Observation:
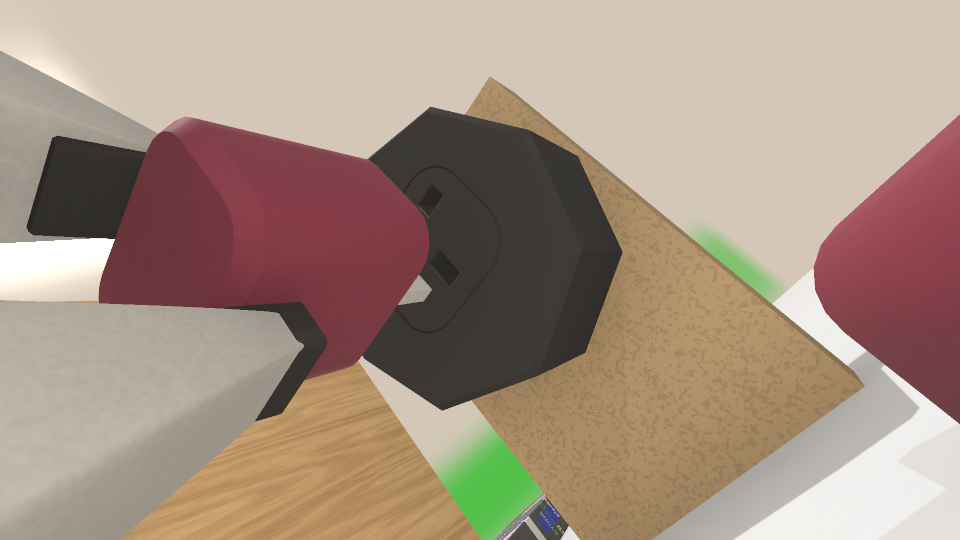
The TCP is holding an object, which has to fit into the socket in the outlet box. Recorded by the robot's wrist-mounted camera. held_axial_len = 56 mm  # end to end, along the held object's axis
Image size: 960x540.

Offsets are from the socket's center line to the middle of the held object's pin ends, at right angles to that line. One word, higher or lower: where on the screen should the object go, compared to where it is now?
higher
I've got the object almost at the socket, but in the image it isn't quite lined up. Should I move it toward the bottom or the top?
top
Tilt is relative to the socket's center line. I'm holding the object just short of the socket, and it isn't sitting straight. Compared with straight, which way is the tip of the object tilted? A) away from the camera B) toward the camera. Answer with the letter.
A
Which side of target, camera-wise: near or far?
Near.
